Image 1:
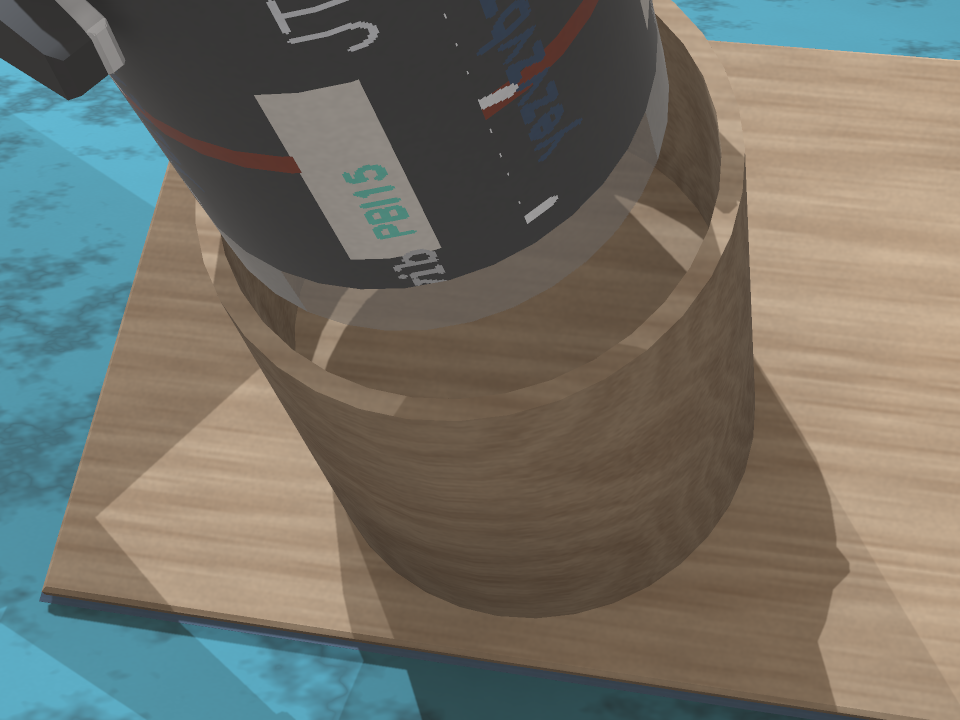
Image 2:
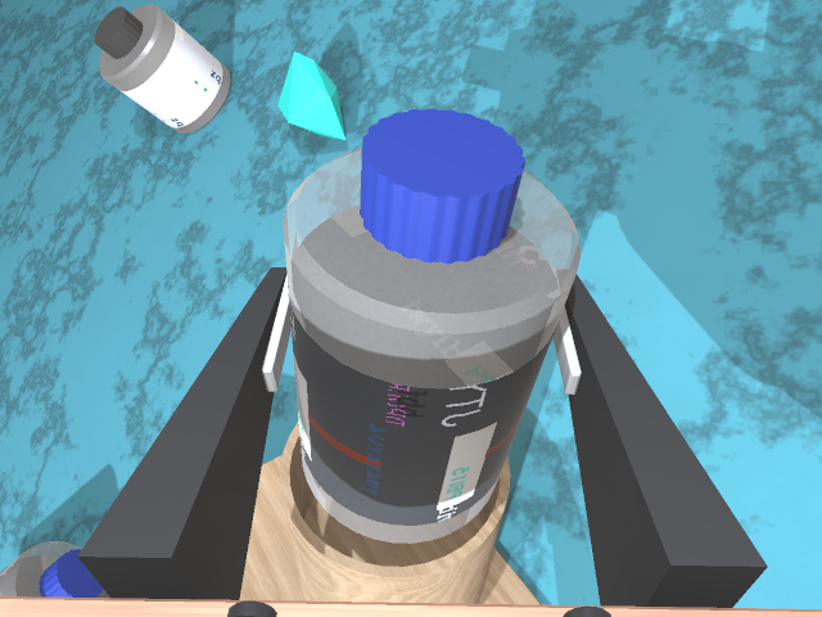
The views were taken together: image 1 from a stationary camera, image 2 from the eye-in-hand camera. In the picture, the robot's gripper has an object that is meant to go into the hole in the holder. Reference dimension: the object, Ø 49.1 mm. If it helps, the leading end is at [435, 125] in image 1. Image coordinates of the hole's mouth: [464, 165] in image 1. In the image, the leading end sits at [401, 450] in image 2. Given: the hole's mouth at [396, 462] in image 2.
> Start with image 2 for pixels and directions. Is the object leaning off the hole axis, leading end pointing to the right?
No
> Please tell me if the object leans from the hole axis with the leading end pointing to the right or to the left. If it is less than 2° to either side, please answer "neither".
Left
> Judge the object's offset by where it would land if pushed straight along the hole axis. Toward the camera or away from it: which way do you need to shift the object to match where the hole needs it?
Away
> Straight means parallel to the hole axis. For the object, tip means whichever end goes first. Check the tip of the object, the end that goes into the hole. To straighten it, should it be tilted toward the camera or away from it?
Toward the camera
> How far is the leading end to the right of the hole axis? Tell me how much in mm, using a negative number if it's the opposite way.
1
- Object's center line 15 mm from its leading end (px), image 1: [398, 43]
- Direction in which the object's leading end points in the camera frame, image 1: [0.21, 0.42, 0.88]
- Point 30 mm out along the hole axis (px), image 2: [399, 388]
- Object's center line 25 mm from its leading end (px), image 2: [409, 390]
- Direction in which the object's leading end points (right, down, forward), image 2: [-0.09, 0.69, 0.72]
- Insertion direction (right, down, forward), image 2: [-0.04, 0.73, 0.68]
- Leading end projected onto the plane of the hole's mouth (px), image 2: [400, 467]
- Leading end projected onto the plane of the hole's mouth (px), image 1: [447, 164]
